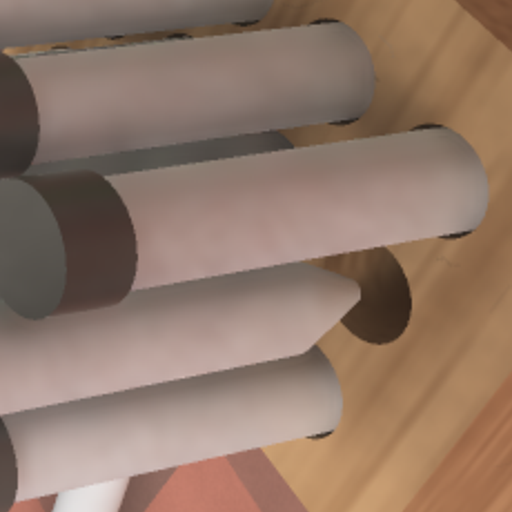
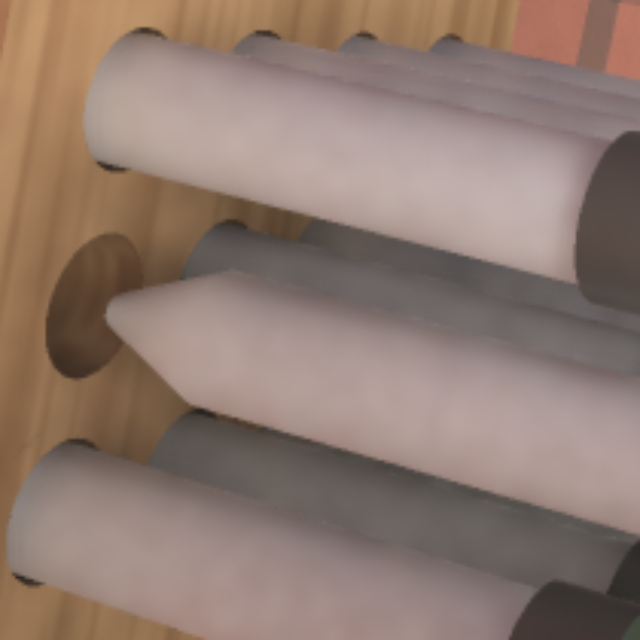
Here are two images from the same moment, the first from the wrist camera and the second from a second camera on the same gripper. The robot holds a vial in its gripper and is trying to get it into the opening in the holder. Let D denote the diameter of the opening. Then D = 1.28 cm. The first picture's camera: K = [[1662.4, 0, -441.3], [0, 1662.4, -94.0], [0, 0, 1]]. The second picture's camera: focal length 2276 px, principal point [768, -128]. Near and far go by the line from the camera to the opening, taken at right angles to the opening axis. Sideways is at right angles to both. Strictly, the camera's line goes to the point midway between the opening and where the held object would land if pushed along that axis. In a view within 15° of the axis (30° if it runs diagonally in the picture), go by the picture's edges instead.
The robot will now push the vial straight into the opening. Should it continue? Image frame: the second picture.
Yes. It's lined up and straight, so push it straight in.
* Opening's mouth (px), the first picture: [366, 289]
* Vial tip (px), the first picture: [351, 290]
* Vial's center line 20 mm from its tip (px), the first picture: [214, 316]
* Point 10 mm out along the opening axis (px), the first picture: [300, 301]
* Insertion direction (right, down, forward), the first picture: [0.93, -0.06, 0.35]
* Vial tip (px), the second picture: [116, 310]
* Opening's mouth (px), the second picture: [95, 305]
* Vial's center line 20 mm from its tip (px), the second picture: [312, 364]
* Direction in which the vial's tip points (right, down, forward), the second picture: [-0.92, -0.16, 0.36]
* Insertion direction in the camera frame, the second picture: [-0.92, -0.16, 0.37]
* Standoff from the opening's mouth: 2.1 mm
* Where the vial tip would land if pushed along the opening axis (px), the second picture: [97, 304]
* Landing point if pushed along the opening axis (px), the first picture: [364, 288]

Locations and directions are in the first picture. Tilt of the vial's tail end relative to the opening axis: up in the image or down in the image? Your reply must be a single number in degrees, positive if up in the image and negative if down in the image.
0
